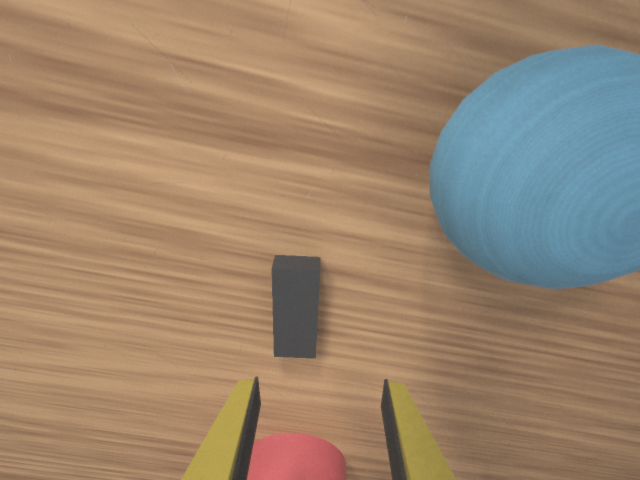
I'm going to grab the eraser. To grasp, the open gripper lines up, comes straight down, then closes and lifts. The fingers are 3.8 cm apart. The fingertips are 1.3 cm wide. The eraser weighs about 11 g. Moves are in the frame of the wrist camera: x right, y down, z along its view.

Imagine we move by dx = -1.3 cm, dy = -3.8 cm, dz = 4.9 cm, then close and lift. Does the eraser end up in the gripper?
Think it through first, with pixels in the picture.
Open fingertips: (250, 260) and (334, 261)
Their height above the table: 0.8 cm
Way in: clear.
The fingers overlap it by 0.4 cm from their tips.
Width at the pads: 2.0 cm
Once gripped, the pads press on it head-on.
Weight: about 11 g
Center of mass: (296, 309), 2.6 cm horizontally from the middle of where it's gripped
The pads can hold that.
Answer: Yes.
